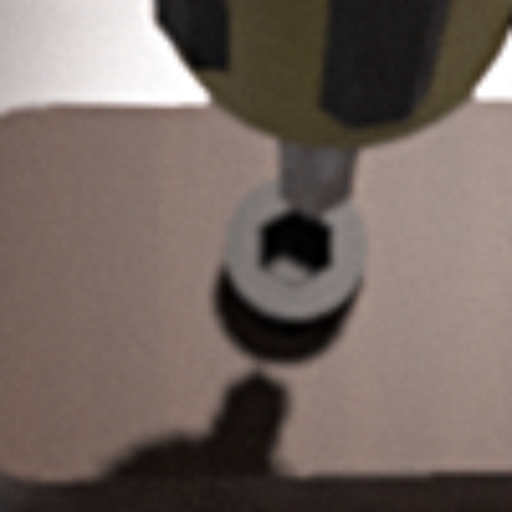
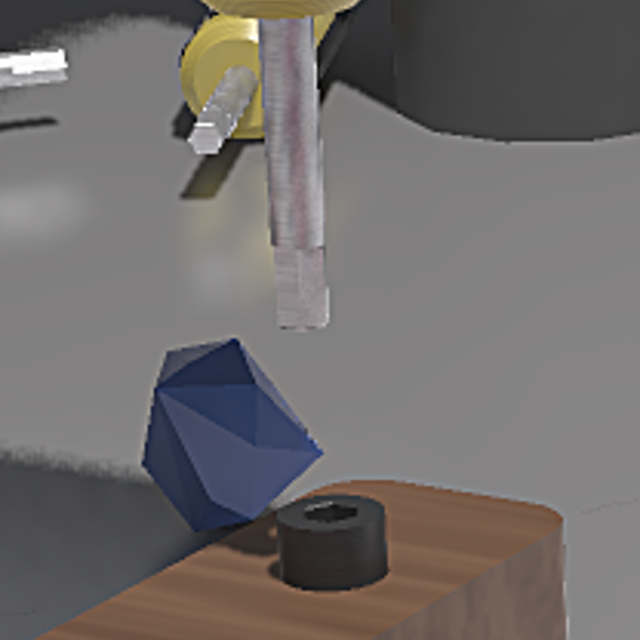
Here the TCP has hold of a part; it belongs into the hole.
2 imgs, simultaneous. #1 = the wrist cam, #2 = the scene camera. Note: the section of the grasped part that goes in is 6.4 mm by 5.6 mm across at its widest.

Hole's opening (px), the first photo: (295, 246)
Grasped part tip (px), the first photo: (314, 180)
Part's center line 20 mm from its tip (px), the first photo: (324, 90)
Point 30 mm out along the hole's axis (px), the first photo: (306, 132)
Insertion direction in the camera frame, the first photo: [-0.01, 0.05, 1.00]
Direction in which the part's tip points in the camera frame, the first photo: [-0.01, 0.05, 1.00]
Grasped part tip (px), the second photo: (303, 324)
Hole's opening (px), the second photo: (330, 512)
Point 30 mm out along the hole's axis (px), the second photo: (316, 269)
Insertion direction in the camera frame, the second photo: [0.00, 0.94, 0.34]
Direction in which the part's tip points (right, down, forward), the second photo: [0.00, 0.94, 0.34]
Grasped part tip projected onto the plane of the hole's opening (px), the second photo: (315, 512)
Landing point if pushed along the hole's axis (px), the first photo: (305, 263)
